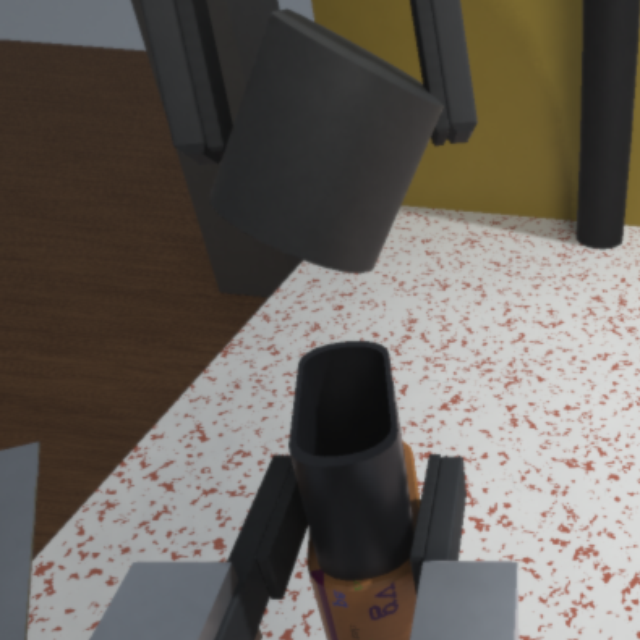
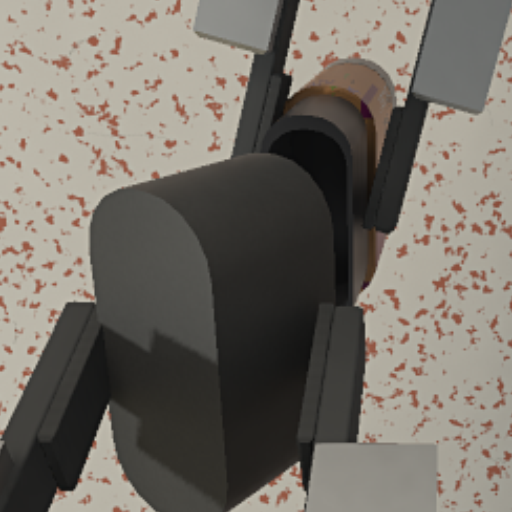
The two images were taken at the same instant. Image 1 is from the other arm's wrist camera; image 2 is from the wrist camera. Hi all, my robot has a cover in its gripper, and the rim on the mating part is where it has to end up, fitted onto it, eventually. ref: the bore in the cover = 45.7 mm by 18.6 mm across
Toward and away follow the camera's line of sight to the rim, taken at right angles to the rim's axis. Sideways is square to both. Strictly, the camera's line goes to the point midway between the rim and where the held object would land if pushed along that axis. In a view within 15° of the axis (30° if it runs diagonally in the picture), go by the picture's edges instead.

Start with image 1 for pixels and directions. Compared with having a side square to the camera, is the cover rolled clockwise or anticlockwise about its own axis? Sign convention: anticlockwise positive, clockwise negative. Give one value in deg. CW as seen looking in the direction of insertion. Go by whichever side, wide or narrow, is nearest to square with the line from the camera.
2
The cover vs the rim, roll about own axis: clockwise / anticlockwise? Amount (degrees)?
0°
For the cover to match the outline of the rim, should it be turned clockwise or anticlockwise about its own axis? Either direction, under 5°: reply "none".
none
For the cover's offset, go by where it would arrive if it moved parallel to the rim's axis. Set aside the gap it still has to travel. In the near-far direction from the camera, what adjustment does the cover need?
Move it nearer the camera.
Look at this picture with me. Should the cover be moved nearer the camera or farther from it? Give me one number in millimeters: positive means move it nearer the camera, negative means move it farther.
+2.7 mm
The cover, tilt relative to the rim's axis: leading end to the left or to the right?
Left
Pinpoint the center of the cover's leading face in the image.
(301, 208)
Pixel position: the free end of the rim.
(344, 394)
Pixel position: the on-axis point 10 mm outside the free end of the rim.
(334, 342)
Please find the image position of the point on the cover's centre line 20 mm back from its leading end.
(349, 82)
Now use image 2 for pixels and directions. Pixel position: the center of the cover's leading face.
(280, 307)
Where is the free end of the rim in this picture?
(308, 231)
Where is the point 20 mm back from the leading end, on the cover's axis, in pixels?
(182, 355)
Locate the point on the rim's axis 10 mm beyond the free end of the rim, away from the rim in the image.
(298, 247)
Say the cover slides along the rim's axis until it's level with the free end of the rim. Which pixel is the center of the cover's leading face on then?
(315, 244)
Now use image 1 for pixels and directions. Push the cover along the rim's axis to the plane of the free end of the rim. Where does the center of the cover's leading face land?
(337, 388)
